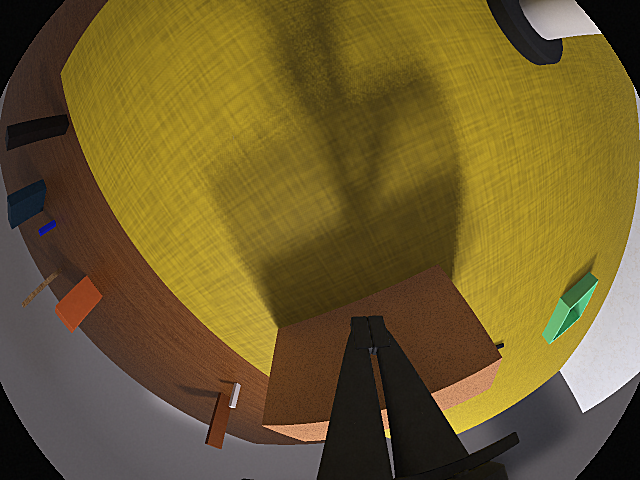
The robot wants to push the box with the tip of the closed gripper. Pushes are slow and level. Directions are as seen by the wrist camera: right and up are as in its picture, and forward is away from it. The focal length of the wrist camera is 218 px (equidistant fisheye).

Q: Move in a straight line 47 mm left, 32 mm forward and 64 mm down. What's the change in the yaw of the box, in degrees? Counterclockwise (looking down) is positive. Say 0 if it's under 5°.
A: 13

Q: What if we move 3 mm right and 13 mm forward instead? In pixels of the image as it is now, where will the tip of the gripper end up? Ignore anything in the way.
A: (366, 312)

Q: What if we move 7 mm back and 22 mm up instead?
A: (370, 284)
